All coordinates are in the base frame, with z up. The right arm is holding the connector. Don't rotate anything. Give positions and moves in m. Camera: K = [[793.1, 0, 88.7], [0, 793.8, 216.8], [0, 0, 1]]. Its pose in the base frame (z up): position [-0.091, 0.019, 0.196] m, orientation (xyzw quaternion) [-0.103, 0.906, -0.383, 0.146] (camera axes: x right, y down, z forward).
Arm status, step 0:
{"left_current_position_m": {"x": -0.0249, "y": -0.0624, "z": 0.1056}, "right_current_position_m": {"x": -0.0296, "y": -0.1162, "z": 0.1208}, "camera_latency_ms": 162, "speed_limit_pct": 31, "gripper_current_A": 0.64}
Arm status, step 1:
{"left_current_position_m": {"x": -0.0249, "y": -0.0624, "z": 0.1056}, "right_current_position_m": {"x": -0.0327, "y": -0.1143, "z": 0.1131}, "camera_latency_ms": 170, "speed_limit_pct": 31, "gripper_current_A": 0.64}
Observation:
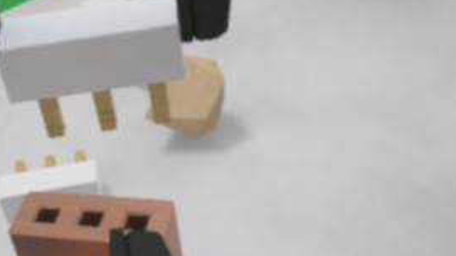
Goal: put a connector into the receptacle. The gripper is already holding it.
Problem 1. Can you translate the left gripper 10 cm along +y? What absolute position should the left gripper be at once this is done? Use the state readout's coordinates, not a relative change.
{"x": -0.0249, "y": 0.0376, "z": 0.1056}
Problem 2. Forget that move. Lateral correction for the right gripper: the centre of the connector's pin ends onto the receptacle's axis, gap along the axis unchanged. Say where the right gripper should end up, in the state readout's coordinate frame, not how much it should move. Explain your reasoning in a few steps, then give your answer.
Now at {"x": -0.0327, "y": -0.1143, "z": 0.1131}
Move by {"x": 0.0102, "y": 0.0003, "z": 0.0000}
x: -0.0327 + 0.0102 = -0.0225
y: -0.1143 + 0.0003 = -0.1140
z: 0.1131 + 0.0000 = 0.1131
Final answer: {"x": -0.0225, "y": -0.1140, "z": 0.1131}
